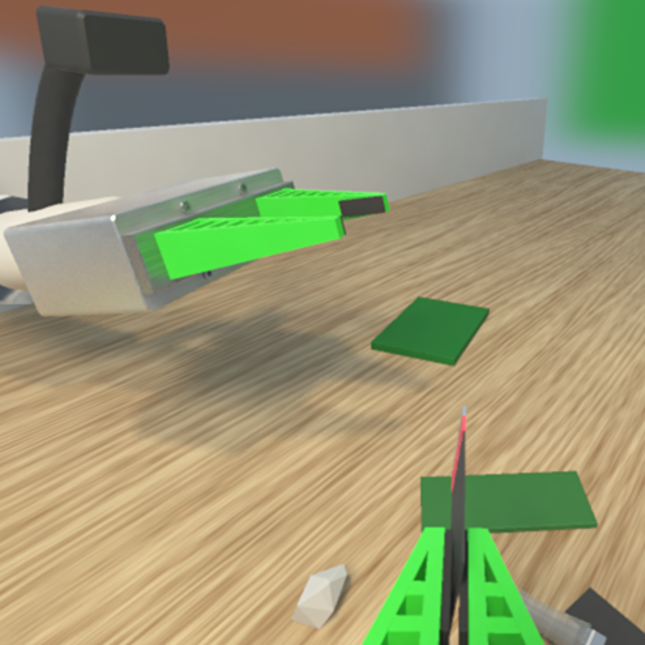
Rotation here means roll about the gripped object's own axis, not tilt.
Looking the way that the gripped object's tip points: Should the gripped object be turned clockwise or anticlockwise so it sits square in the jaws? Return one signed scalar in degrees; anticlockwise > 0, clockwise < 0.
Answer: +8

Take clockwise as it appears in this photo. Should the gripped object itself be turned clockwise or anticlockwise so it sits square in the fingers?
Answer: anticlockwise
